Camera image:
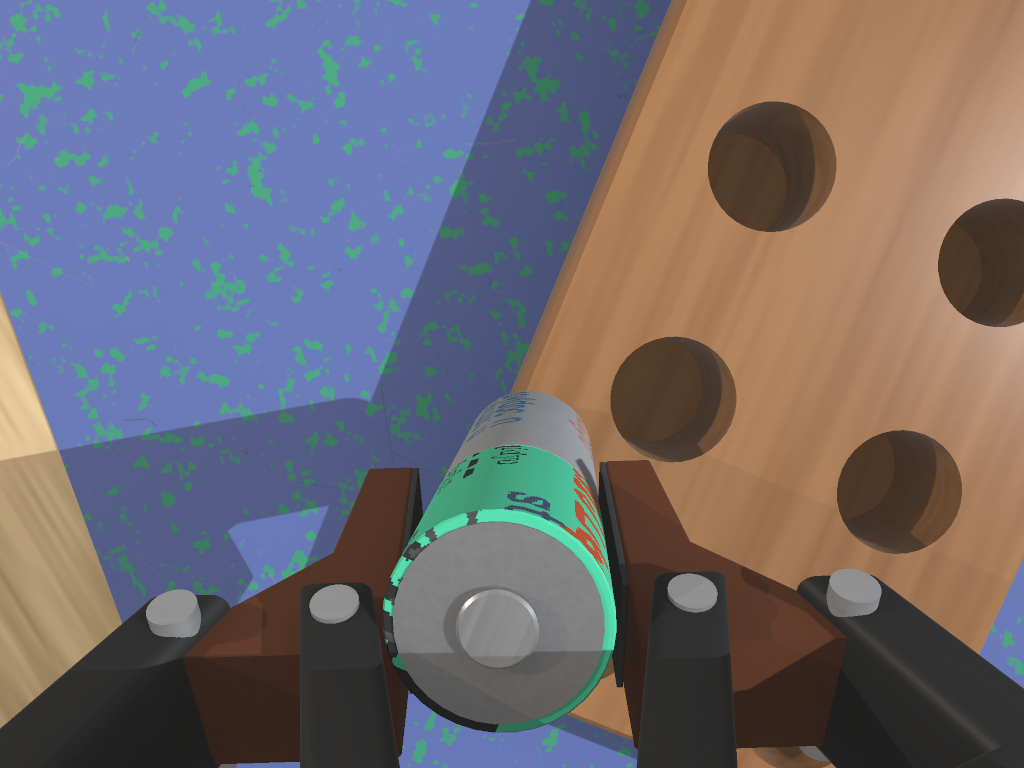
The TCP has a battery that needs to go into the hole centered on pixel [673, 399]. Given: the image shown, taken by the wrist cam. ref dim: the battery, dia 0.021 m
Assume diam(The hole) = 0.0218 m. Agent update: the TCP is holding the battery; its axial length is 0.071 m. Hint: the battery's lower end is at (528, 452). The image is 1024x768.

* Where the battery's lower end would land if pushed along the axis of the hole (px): (528, 448)
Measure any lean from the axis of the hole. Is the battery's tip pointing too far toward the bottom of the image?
No
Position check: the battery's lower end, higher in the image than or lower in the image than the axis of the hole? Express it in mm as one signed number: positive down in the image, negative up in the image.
+8.5
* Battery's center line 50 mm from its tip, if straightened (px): (541, 521)
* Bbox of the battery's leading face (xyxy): [467, 390, 591, 512]
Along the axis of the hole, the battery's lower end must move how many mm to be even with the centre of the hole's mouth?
Can't tell exactly when looking along the axis: roughly 0 to 13 mm. A side view would settle it.
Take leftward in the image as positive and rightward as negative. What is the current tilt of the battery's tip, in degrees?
-4°
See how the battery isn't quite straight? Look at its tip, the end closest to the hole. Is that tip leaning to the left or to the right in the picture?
Right
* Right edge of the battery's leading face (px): (591, 453)
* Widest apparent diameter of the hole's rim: 127 px
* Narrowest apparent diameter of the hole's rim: 124 px
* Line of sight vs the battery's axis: 13 degrees
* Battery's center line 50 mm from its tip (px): (511, 550)
